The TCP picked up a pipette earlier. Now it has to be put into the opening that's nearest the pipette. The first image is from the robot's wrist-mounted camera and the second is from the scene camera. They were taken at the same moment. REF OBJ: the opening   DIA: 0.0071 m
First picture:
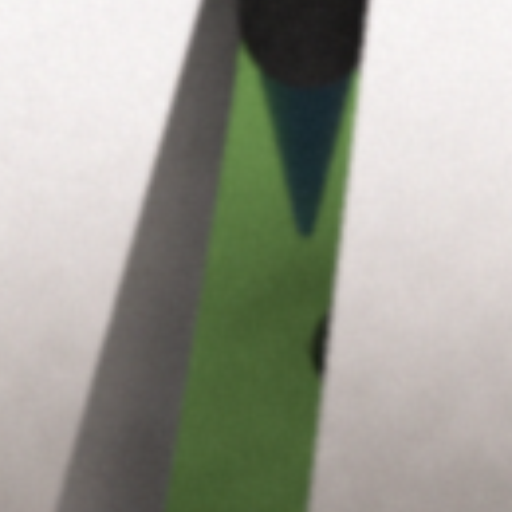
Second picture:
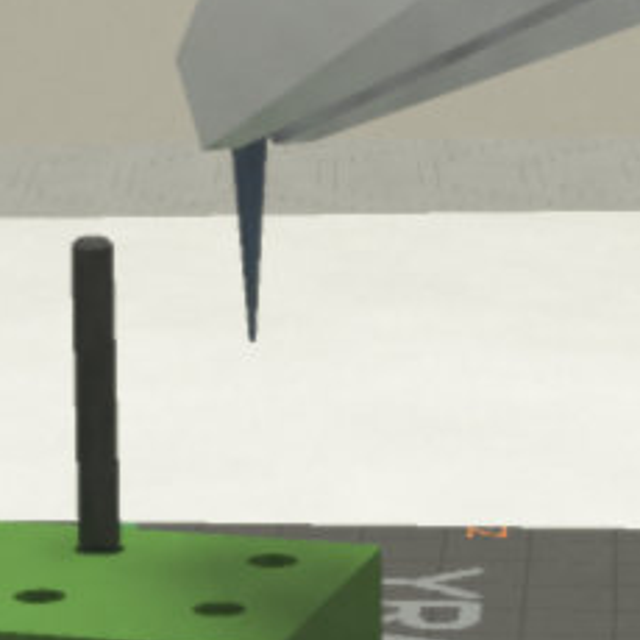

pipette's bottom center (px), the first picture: (305, 230)
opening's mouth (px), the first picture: (360, 349)
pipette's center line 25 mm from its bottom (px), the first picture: (306, 59)
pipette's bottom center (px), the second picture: (252, 342)
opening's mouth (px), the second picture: (272, 560)
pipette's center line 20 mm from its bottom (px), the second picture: (249, 193)
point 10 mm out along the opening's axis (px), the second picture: (271, 489)
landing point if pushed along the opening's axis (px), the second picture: (256, 563)
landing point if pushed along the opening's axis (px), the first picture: (322, 345)
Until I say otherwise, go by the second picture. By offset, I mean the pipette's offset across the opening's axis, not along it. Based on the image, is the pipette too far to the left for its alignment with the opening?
Yes
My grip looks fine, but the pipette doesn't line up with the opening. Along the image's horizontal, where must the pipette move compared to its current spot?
To the right of it.
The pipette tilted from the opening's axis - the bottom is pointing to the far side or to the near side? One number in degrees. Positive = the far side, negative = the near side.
-4
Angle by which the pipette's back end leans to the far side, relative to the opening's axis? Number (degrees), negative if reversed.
4
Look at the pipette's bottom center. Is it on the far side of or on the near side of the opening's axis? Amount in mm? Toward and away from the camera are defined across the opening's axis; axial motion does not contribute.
near side, 1.5 mm
